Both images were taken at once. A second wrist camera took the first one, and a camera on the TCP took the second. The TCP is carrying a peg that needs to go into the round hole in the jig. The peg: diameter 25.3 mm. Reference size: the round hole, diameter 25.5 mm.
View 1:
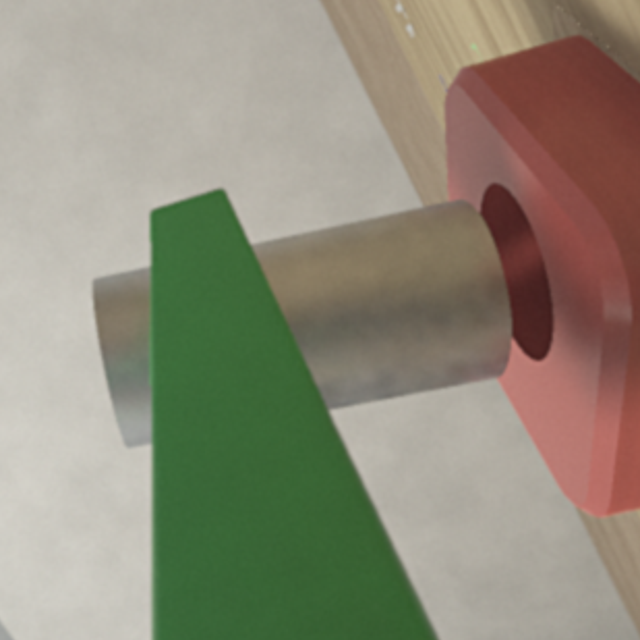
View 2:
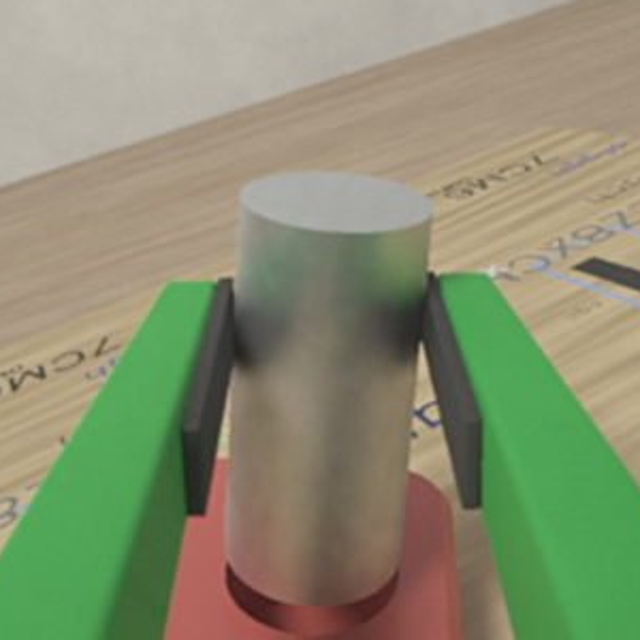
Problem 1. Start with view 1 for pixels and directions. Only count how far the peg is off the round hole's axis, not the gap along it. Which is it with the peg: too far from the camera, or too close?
Too close to the camera, 1.3 mm.
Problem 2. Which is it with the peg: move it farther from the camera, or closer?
Move it farther from the camera, 1.3 mm.
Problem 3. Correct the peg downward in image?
No
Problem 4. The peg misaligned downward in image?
Yes
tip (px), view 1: [475, 289]
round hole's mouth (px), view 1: [513, 272]
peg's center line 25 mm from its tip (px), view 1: [295, 325]
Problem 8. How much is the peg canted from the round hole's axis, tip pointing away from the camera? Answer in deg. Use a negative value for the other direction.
2
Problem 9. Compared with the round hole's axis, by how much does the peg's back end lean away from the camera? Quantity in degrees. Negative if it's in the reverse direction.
-2
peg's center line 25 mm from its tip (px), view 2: [323, 384]
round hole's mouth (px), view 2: [311, 569]
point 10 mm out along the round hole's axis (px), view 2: [312, 509]
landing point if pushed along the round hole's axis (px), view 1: [518, 278]
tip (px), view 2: [312, 542]
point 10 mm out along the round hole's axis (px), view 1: [440, 290]
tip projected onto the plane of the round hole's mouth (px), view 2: [312, 577]
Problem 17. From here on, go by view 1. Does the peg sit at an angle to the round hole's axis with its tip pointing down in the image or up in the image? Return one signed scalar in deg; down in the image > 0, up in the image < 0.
3
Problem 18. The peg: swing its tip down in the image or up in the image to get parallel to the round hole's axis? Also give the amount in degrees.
3 degrees up
